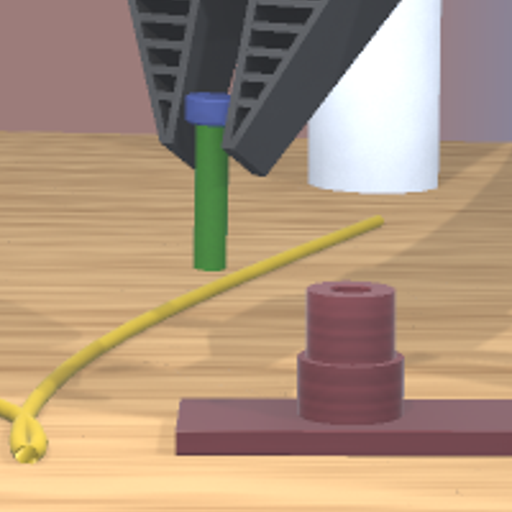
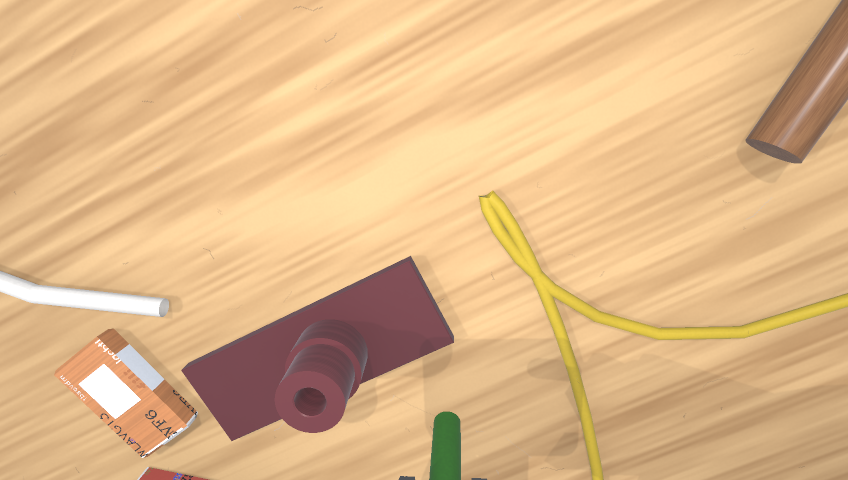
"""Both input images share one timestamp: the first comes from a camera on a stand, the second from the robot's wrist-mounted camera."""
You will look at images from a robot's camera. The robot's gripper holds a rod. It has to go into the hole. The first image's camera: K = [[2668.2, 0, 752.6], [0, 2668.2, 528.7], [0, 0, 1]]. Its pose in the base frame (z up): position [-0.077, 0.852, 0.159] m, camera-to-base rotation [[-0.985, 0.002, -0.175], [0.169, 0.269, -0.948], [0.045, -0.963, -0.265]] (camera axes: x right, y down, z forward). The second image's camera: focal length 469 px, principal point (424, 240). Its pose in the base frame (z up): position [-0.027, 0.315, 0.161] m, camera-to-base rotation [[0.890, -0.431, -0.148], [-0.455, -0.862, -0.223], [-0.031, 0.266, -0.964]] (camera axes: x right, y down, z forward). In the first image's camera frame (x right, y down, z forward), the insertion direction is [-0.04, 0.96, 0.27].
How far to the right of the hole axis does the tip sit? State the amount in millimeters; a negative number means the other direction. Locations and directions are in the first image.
-31.2
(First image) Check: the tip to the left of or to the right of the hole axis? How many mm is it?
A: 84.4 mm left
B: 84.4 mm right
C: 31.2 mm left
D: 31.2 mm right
C
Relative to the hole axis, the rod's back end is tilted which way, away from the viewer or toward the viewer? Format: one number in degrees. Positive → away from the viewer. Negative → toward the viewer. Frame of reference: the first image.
-1
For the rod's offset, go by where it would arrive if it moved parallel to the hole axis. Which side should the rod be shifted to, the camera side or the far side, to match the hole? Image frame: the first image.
The camera side, 22.1 mm.
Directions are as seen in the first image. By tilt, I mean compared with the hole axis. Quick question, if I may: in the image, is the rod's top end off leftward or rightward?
It is off 2° rightward.
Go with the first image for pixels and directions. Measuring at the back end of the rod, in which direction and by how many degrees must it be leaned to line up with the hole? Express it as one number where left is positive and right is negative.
+2°
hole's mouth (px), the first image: (351, 288)
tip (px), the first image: (209, 267)
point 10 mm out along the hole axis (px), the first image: (351, 244)
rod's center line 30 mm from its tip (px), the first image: (212, 136)
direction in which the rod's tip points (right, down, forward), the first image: [-0.08, 0.96, 0.28]
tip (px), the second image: (447, 423)
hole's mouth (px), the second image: (309, 402)
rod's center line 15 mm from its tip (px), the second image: (445, 462)
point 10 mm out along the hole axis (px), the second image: (299, 426)
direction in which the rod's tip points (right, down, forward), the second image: [0.07, -0.26, 0.96]
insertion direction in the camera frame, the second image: [0.03, -0.27, 0.96]
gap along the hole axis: 0.3 mm
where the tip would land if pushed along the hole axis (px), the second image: (447, 422)
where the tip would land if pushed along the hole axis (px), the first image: (209, 269)
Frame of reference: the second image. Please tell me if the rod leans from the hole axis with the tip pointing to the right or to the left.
right
